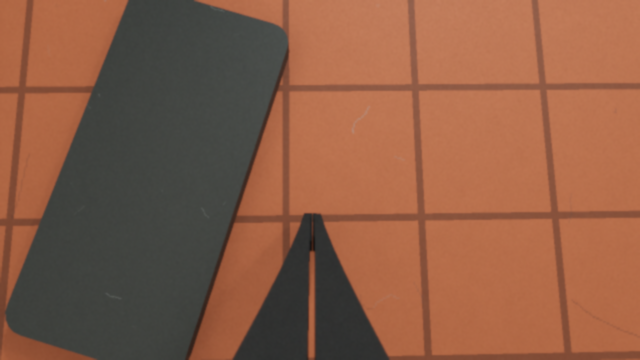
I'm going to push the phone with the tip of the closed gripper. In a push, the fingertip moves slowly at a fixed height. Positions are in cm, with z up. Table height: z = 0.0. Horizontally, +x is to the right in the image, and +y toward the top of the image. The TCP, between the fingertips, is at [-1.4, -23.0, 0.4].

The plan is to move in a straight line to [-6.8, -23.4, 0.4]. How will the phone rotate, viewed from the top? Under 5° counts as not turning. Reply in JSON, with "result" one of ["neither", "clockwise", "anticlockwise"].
{"result": "clockwise"}

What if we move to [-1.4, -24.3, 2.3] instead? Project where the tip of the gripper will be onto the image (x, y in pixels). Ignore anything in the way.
[312, 255]

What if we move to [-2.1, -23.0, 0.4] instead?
[293, 218]

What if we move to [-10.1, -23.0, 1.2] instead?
[63, 216]

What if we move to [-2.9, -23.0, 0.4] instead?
[271, 218]

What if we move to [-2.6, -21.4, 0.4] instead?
[280, 174]
